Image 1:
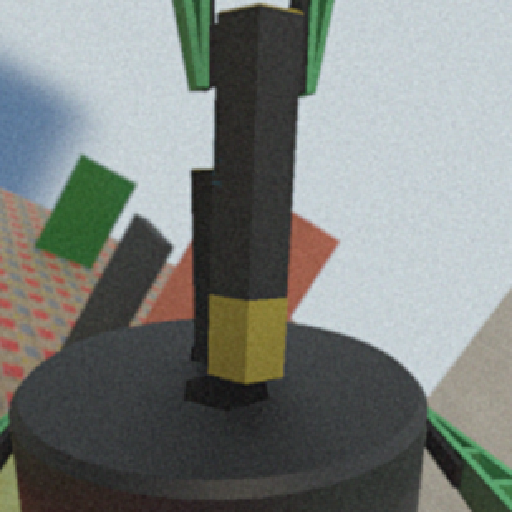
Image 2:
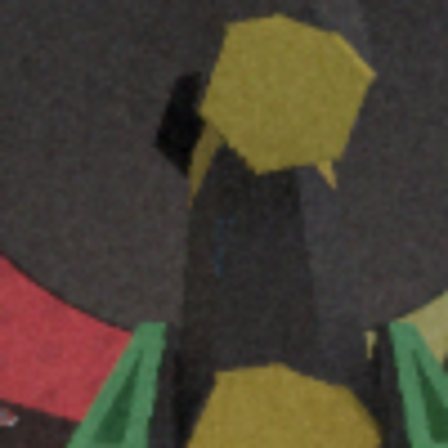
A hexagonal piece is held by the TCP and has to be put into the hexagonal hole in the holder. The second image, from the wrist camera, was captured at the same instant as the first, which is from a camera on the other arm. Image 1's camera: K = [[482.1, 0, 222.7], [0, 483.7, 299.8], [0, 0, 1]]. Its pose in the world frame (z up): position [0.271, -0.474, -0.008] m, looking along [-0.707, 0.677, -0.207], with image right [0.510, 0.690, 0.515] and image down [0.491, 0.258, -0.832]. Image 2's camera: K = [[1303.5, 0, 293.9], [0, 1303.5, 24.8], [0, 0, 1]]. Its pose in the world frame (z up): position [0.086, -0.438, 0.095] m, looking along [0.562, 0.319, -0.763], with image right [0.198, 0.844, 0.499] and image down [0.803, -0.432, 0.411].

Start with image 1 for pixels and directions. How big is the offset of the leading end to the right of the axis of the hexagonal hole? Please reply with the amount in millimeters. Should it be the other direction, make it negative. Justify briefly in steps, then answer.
Leading end at [245, 369], hexagonal hole at [226, 389]
Gap along the axis ≈ 4.5 mm
Pushed straight in, it lands at [245, 387]
Its miss has a component of 19.5 px to the right
Scale that way ≈ 4.29 px/mm
Offset = 19.5 / 4.29 = 4.5 mm
Answer: 4.5
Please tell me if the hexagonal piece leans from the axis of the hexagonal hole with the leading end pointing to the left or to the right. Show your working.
Leading end at [245, 369]
50 mm back along its center line: [254, 142]
If it were straight, that would be at [246, 142]
The difference has a component of 8.3 px to the right
At about 4.82 px/mm, that's 8.3 / 4.82 = 1.7 mm
Its tail end leans asin(1.7 / 50) = 2° that way, so its leading end points to the left
Answer: Left
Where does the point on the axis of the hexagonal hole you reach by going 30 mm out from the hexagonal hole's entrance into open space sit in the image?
[225, 260]
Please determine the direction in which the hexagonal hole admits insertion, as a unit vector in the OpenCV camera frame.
[0.01, 0.97, 0.24]
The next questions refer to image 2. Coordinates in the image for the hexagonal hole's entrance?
[228, 131]
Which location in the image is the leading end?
[259, 147]
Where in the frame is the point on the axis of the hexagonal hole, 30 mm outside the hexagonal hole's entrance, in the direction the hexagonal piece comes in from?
[219, 218]
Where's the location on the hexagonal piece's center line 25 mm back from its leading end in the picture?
[264, 222]
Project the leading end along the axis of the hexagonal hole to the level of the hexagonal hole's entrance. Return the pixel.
[259, 136]
